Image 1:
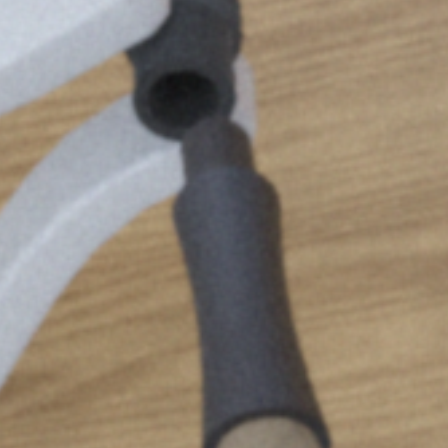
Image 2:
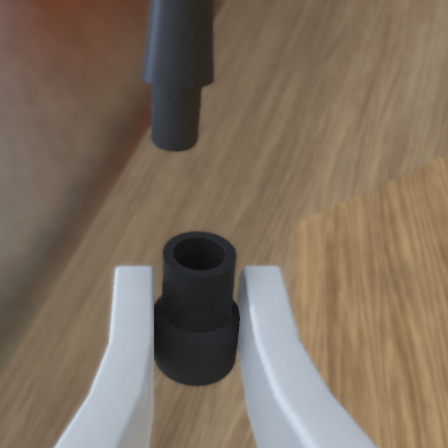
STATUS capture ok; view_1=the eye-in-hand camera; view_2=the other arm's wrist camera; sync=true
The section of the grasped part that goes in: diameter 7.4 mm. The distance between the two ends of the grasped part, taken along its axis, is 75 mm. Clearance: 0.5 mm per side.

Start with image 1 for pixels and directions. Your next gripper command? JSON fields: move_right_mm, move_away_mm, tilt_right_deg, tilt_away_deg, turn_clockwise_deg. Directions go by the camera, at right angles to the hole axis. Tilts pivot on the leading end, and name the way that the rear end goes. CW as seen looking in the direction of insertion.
{"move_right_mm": -3.2, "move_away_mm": 6.8, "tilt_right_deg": -4, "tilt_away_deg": 0, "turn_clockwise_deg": 0}
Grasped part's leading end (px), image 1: (215, 142)
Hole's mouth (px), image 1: (183, 101)
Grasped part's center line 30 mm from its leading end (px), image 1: (250, 356)
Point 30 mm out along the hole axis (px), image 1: (189, 283)
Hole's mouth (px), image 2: (199, 252)
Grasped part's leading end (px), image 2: (174, 142)
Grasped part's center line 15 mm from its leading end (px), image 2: (179, 47)
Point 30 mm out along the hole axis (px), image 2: (208, 75)
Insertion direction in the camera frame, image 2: [0.00, 0.86, 0.52]
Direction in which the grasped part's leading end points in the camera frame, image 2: [-0.04, 0.88, 0.47]
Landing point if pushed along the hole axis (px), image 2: (172, 230)
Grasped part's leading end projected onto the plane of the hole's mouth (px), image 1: (210, 50)
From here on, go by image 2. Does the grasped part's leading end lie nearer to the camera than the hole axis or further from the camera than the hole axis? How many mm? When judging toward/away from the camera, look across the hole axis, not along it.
Further, 6.0 mm
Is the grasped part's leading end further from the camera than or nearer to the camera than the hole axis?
Further
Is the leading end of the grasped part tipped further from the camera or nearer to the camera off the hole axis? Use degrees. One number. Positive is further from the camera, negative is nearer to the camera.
-4
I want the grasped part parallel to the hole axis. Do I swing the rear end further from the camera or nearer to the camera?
Nearer
